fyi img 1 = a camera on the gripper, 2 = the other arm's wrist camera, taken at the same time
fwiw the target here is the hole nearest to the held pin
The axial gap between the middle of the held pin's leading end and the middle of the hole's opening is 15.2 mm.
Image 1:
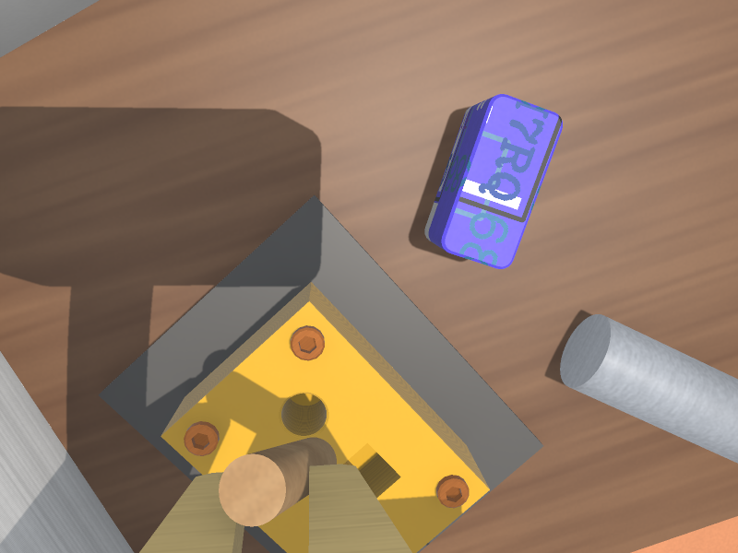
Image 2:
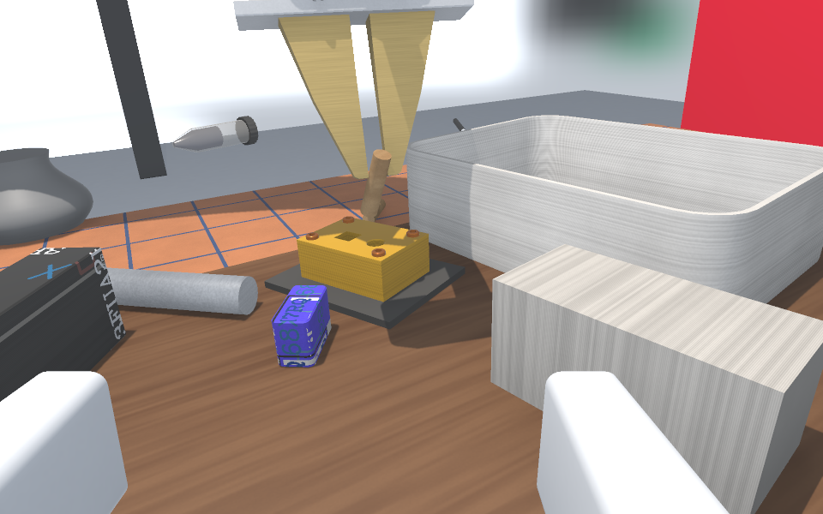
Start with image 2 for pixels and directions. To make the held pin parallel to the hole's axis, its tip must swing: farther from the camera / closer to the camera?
Closer
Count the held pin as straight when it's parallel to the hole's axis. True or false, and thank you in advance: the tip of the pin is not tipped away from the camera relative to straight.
False
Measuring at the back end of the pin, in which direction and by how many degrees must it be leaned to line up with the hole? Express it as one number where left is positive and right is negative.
+14°
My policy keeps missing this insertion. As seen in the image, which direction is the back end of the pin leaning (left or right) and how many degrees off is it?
Right, 14 degrees
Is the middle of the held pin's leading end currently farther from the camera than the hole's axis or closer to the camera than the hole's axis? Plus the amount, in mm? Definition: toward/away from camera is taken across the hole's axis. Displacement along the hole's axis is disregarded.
2 mm farther
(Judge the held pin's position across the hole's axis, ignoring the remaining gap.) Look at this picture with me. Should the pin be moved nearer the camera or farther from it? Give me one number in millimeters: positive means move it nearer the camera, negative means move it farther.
+2 mm
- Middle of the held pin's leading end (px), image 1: [312, 462]
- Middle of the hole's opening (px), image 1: [304, 415]
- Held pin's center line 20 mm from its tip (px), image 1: [280, 477]
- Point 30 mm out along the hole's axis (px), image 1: [297, 497]
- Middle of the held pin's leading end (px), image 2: [368, 211]
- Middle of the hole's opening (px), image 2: [375, 242]
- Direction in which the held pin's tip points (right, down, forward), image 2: [-0.24, 0.72, 0.65]
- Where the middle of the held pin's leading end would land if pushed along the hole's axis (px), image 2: [371, 241]
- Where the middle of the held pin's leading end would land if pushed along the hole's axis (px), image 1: [314, 425]
